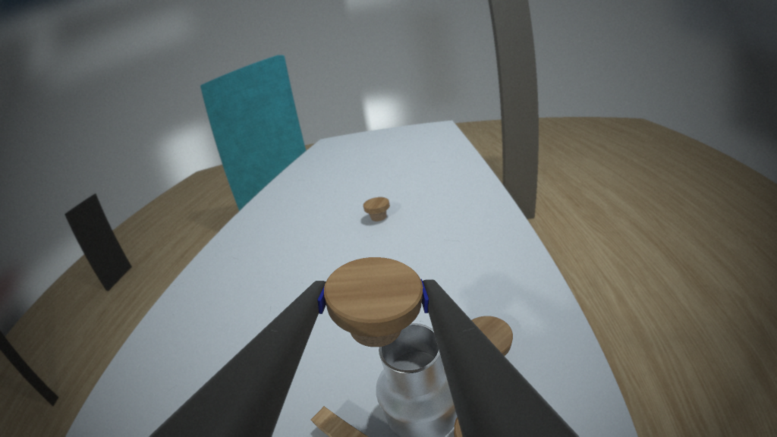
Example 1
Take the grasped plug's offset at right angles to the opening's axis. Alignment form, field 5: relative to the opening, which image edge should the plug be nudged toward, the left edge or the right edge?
Right edge

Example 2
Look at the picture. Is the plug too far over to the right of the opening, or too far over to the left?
left

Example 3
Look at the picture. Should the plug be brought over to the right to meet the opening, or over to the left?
right

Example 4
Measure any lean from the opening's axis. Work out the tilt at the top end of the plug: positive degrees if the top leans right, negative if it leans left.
+9°

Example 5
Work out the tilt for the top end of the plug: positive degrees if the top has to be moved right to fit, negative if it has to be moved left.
-9°

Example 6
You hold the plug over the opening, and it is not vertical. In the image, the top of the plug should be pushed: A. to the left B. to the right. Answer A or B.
A
